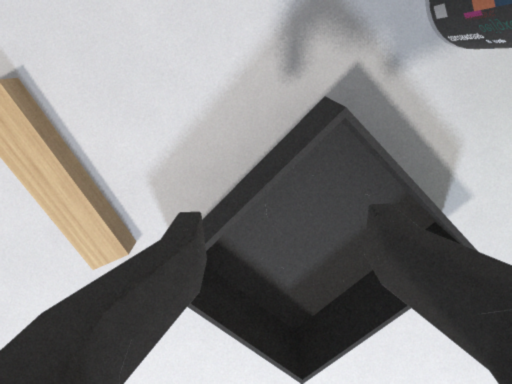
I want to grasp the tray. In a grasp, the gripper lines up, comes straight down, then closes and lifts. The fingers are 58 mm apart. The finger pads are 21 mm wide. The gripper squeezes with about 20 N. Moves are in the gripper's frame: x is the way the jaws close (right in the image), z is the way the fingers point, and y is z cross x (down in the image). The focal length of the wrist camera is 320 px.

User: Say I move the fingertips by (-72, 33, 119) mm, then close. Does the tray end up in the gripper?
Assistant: No.

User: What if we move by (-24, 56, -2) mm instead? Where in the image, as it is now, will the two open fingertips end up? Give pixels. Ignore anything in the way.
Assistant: (160, 356) and (298, 350)

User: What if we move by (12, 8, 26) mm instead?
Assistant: (239, 222) and (370, 216)
